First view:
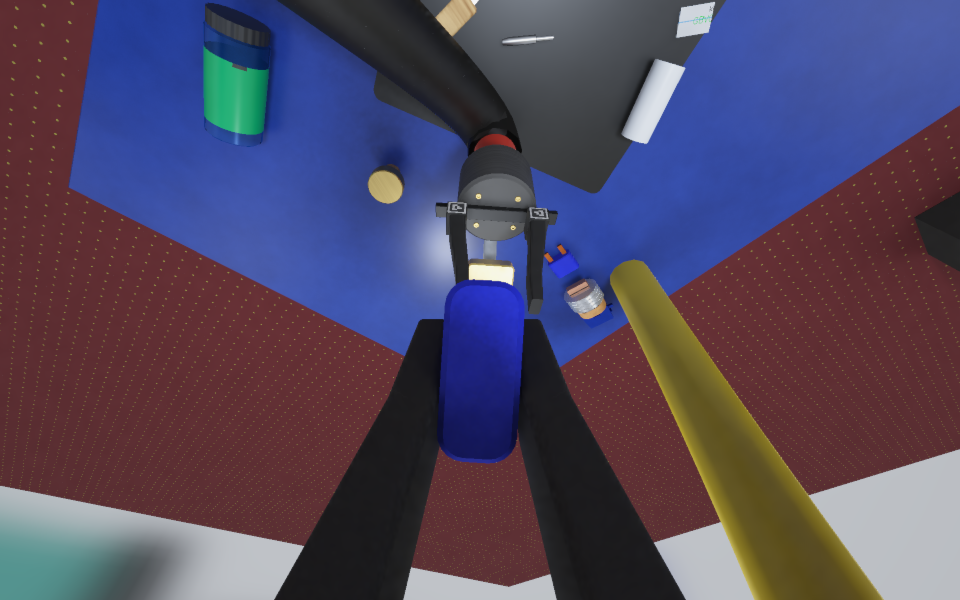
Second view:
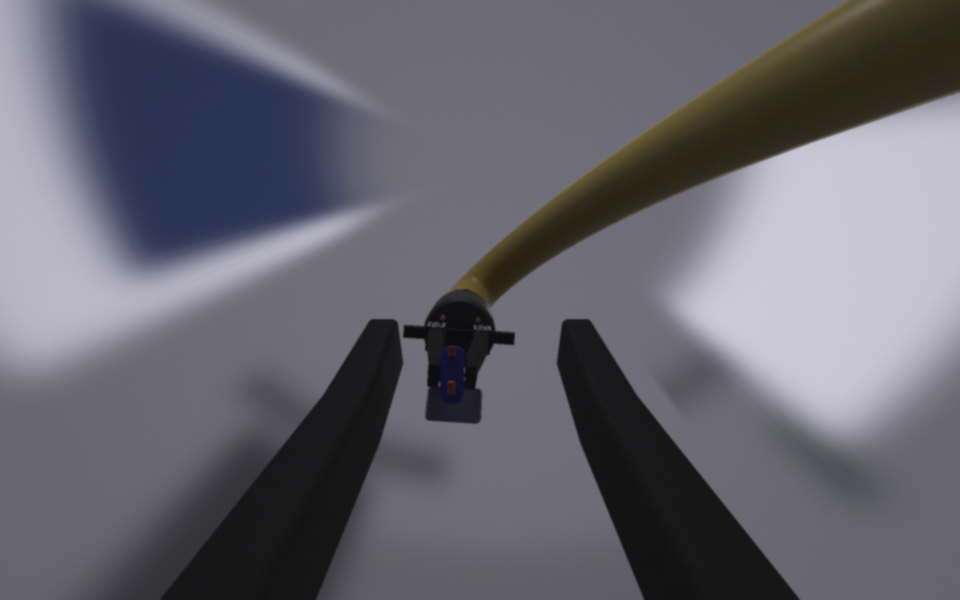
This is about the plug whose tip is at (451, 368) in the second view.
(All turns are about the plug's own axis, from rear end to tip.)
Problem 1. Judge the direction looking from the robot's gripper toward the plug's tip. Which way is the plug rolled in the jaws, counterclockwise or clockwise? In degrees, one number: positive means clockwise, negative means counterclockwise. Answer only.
3
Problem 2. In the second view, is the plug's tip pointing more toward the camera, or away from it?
toward
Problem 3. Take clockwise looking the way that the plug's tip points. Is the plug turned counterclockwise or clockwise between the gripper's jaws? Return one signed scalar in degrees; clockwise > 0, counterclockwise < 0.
3
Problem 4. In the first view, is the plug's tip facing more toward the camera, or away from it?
away
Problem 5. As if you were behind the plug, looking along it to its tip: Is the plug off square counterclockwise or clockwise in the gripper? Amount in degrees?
clockwise, 3°
